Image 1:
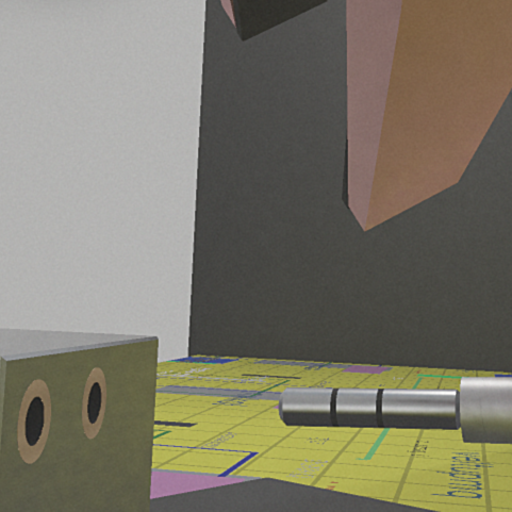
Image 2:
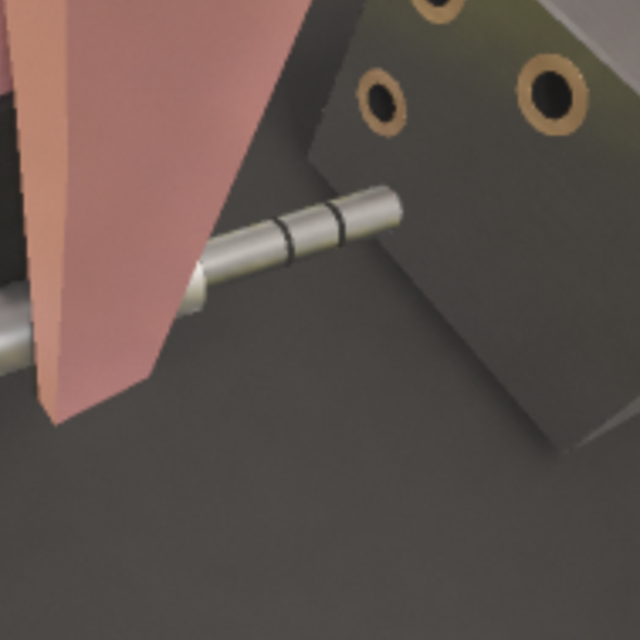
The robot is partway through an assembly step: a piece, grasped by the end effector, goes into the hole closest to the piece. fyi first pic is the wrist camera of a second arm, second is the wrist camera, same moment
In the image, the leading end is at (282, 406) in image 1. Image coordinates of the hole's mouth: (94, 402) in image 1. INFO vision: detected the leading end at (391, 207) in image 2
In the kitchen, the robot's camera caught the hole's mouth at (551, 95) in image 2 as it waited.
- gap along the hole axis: 31 mm

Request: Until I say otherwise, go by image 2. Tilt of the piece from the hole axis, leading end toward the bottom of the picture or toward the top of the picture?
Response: down

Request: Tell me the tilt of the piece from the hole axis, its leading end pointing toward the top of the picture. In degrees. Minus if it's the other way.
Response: -8
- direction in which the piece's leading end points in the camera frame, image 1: [-0.96, 0.05, 0.29]

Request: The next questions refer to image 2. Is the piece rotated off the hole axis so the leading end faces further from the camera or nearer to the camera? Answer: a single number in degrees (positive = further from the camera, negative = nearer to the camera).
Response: 0
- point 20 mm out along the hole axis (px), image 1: (210, 410)
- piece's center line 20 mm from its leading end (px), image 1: (400, 408)
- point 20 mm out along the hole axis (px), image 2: (436, 152)
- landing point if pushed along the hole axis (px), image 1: (103, 395)
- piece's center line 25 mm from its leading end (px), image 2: (221, 261)

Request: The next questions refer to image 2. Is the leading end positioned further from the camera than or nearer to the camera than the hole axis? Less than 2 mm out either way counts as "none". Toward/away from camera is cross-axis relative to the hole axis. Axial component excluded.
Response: nearer

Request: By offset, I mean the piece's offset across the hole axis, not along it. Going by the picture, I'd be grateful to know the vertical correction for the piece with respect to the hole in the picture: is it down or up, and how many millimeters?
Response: Up, 4 mm

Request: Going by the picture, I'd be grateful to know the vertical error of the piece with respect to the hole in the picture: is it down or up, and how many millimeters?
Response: Down, 4 mm
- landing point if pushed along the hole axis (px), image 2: (576, 113)
